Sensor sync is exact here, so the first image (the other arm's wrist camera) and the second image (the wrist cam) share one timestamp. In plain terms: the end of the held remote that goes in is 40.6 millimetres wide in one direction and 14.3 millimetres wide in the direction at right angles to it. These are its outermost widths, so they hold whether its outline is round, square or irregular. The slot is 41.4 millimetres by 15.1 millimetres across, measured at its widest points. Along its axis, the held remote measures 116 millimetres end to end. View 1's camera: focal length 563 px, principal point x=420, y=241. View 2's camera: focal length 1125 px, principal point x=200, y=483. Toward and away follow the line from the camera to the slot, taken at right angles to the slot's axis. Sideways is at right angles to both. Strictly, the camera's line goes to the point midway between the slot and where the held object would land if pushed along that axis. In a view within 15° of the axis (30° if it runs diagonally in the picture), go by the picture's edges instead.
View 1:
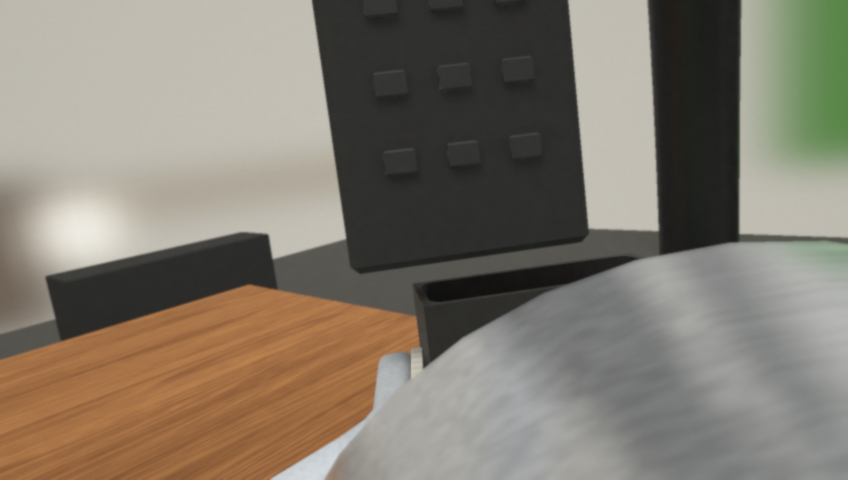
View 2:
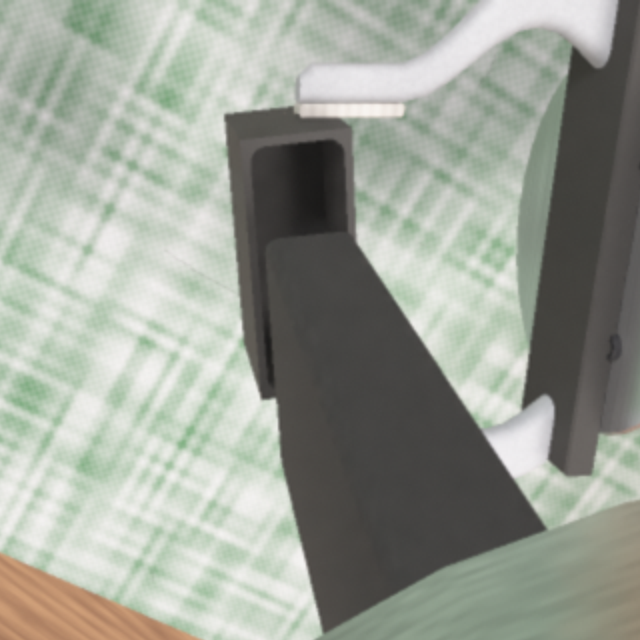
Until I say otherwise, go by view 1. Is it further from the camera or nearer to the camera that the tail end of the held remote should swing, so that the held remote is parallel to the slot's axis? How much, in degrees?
Nearer, 1.3°
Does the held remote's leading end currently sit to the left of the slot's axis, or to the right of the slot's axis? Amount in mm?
Left, 12 mm
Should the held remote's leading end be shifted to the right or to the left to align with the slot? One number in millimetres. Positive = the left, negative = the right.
-12
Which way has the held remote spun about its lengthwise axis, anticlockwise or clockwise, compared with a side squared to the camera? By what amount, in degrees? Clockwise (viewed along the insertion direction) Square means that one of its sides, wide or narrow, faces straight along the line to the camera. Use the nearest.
Anticlockwise, 10.2°
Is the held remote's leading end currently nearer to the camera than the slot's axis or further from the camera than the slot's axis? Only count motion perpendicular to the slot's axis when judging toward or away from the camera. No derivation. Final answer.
Nearer
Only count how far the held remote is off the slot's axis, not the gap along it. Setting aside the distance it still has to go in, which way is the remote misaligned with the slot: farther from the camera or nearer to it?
Nearer
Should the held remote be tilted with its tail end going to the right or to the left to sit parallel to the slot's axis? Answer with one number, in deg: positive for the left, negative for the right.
-0.7
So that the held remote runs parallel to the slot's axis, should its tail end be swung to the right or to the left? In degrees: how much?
Right, 0.7°
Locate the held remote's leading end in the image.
x=466, y=253
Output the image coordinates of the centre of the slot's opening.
x=538, y=277
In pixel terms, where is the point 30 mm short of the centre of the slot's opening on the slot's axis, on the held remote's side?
x=523, y=107
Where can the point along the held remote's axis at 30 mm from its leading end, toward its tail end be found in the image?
x=446, y=78
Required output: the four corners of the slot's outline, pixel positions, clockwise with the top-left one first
x=420, y=284, x=627, y=254, x=669, y=269, x=430, y=303
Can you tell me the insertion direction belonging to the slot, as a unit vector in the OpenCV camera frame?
[0.12, 0.98, 0.15]
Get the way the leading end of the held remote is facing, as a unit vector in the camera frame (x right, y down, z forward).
[0.13, 0.98, 0.13]
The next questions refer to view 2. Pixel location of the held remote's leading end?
x=315, y=354
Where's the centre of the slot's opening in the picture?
x=304, y=270
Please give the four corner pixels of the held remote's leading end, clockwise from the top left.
x=272, y=245, x=346, y=237, x=355, y=454, x=287, y=462
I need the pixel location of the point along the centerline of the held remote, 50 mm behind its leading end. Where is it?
x=367, y=487
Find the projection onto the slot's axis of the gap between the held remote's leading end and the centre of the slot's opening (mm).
6 mm
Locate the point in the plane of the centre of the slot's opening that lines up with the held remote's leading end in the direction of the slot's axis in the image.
x=310, y=342
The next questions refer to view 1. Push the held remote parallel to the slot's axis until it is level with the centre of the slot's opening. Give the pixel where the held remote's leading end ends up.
x=470, y=286
